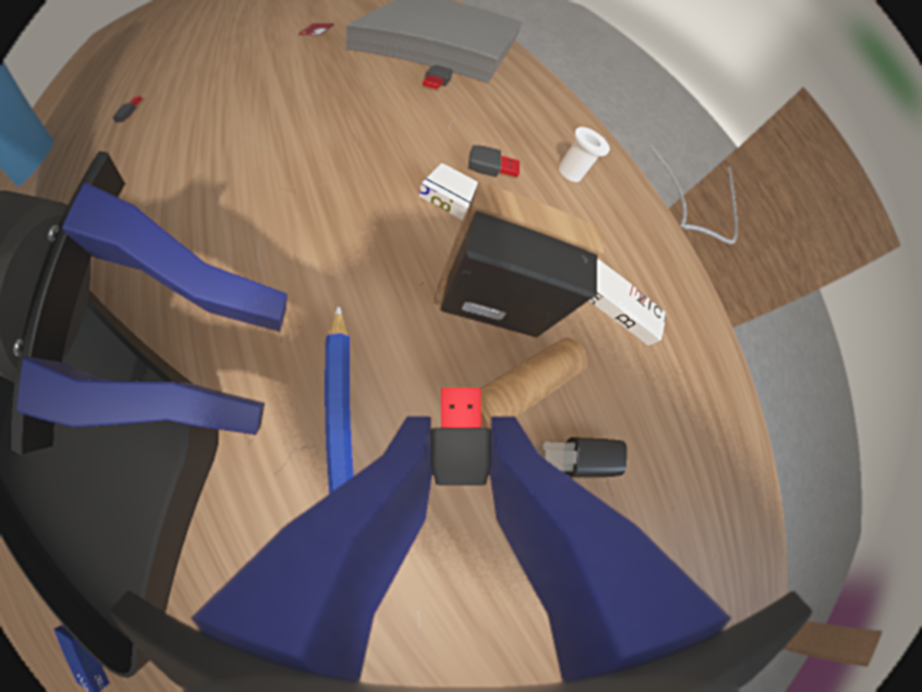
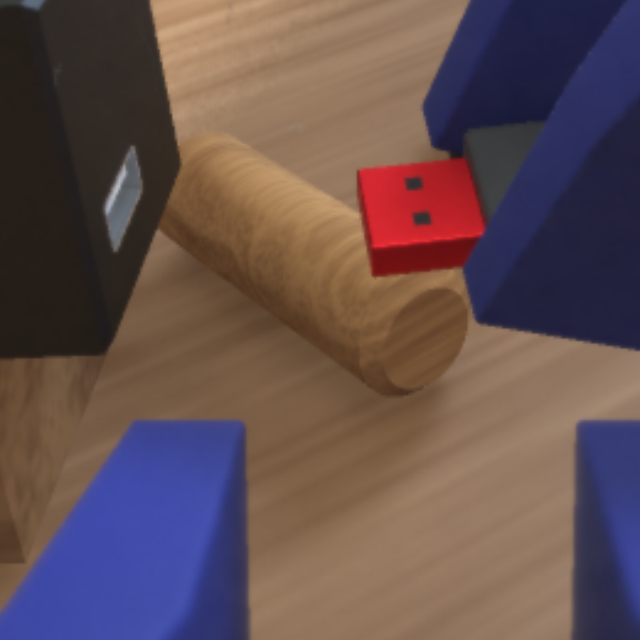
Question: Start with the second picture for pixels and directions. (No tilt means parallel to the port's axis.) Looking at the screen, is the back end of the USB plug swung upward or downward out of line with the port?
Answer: upward
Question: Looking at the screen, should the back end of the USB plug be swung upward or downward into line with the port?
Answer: downward
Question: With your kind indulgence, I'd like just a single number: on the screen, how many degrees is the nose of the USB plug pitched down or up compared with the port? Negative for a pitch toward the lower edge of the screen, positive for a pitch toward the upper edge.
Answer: -3°
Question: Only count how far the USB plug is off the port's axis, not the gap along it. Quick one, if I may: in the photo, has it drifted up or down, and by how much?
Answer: Down, 3.9 mm
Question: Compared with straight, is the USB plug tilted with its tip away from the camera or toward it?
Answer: It's tilted with its tip toward the camera.
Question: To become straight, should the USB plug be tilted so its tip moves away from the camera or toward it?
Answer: It should be tilted so its tip moves away from the camera.
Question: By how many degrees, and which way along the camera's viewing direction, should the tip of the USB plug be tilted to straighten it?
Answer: 12° away from the camera
